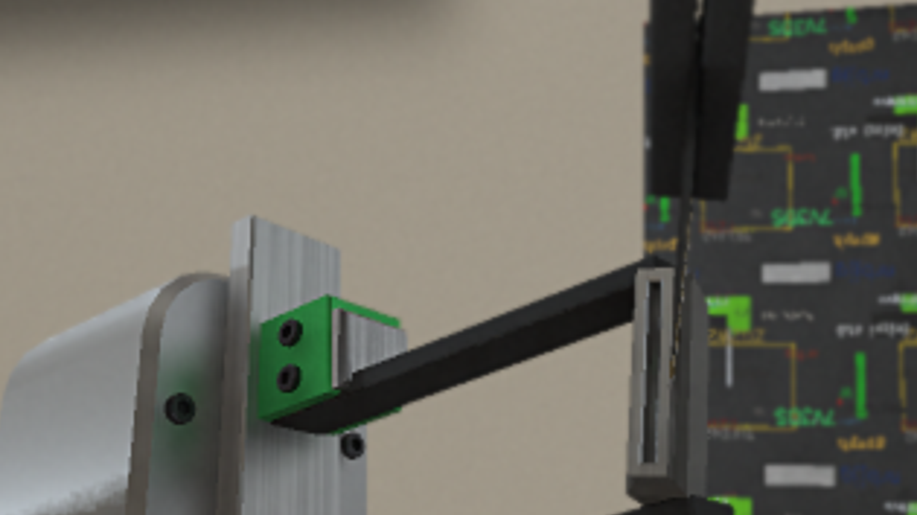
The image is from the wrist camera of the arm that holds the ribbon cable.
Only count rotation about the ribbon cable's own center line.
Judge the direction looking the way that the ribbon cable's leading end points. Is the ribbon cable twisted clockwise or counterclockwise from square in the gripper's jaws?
Clockwise
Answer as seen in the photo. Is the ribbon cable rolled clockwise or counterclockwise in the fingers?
Clockwise
